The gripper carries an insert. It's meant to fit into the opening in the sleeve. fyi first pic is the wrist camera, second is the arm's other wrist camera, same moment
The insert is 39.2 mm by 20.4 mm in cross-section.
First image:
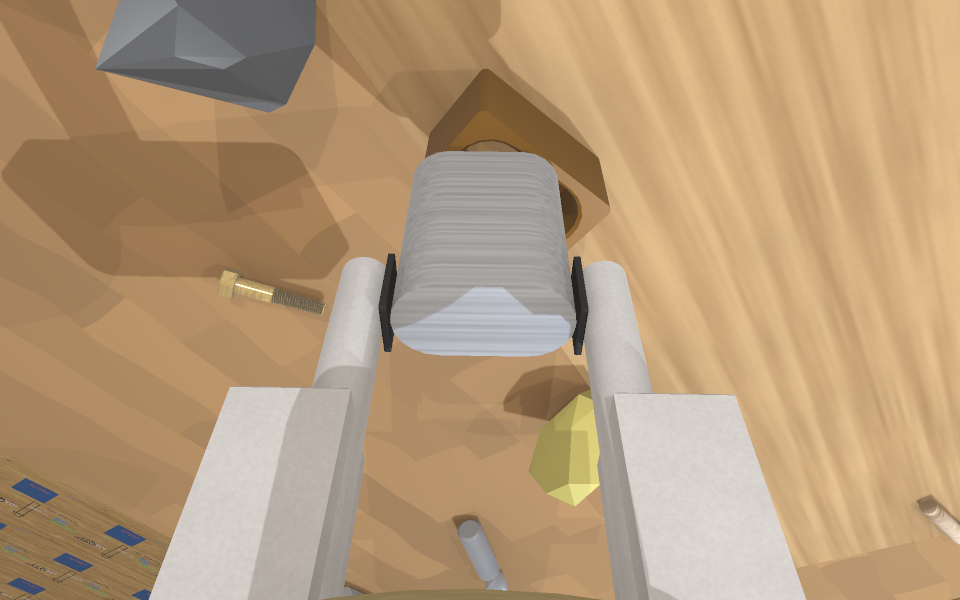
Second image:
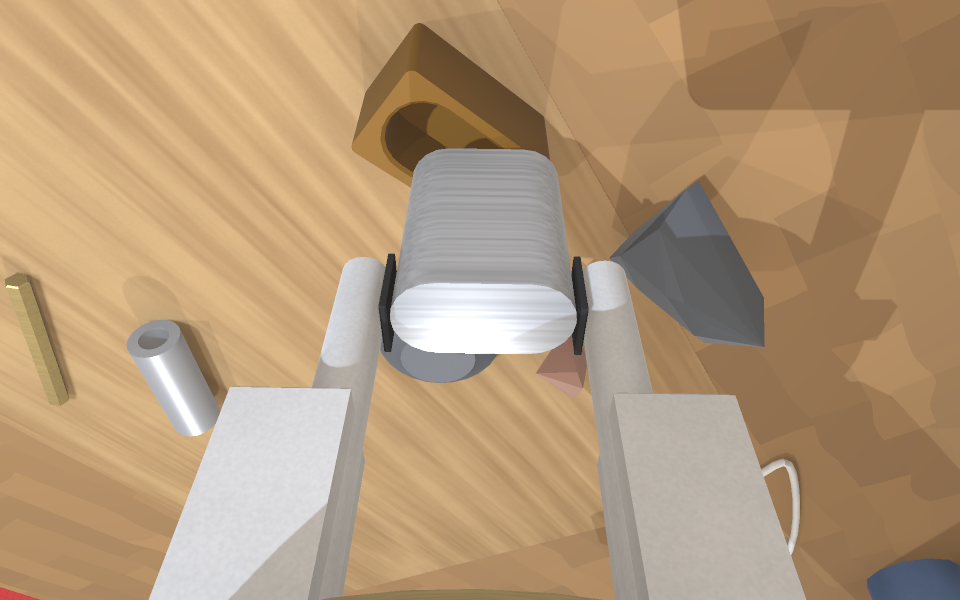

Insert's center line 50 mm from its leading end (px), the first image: (483, 313)
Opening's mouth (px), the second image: (453, 160)
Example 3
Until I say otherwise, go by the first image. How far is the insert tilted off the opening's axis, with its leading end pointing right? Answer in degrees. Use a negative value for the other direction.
-1
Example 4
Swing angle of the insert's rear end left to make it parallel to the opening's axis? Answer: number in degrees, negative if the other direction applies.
1
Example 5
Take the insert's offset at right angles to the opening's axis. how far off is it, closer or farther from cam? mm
closer, 5.3 mm
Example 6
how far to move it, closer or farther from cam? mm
farther, 5.3 mm
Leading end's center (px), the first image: (485, 185)
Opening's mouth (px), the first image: (516, 196)
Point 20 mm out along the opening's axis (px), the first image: (517, 238)
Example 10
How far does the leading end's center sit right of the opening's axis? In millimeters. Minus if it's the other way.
-8.5
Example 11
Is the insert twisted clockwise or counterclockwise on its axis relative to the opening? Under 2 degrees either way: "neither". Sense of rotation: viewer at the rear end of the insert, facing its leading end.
Counterclockwise
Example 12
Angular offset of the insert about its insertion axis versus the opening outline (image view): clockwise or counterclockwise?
counterclockwise
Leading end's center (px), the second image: (485, 182)
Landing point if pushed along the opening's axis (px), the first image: (485, 180)
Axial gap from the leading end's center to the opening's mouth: 2.7 mm
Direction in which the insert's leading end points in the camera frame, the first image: [0.01, -0.68, 0.74]
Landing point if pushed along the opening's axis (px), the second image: (485, 176)
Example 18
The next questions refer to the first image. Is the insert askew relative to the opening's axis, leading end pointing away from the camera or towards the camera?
Towards
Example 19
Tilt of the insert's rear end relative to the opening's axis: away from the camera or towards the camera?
Away
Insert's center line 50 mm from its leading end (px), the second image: (483, 310)
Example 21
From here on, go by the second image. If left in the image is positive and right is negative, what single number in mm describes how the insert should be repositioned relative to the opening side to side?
+8.7 mm
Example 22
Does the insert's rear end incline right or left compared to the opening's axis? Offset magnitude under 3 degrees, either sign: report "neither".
neither
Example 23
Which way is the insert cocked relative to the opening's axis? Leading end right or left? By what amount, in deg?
Right, 1 degree
